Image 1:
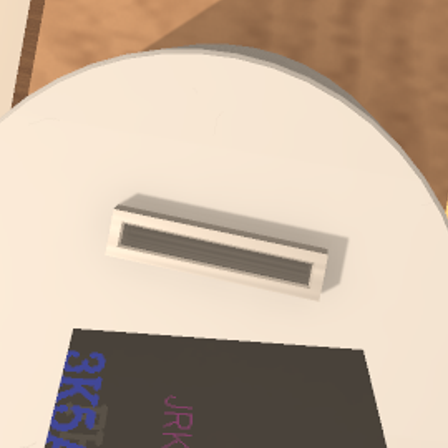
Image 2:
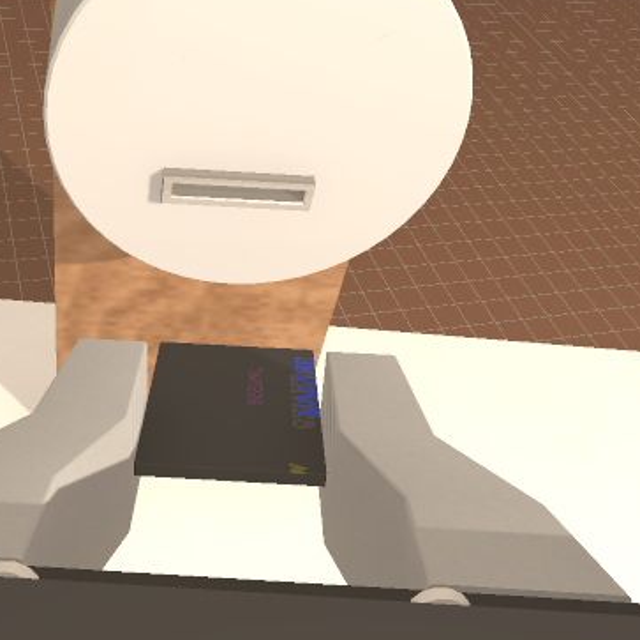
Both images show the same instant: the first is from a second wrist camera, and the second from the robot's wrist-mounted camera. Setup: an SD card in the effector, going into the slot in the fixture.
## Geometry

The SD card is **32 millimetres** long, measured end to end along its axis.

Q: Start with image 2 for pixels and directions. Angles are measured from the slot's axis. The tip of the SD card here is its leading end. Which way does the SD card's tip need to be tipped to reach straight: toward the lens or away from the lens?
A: Toward the lens, by 20°.

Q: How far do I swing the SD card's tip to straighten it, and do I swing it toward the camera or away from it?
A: 20°, toward the camera

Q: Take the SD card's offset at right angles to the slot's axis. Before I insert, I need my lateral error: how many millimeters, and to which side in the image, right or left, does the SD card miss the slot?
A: 4 mm, left

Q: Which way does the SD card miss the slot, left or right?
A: left

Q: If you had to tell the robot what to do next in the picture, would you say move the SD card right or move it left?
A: I'd say move it right.

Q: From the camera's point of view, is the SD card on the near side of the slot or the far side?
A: The far side.

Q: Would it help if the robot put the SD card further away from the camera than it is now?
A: No

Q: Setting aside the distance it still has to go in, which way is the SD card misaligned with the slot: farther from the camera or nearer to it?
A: Farther

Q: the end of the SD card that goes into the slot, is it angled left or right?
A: right

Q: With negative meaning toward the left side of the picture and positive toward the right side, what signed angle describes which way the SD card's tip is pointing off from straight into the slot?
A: +4°

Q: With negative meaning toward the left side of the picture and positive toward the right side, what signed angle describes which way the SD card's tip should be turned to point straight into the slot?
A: -4°

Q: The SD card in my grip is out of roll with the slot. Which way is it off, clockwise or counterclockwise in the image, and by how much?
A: Counterclockwise, by 5°.
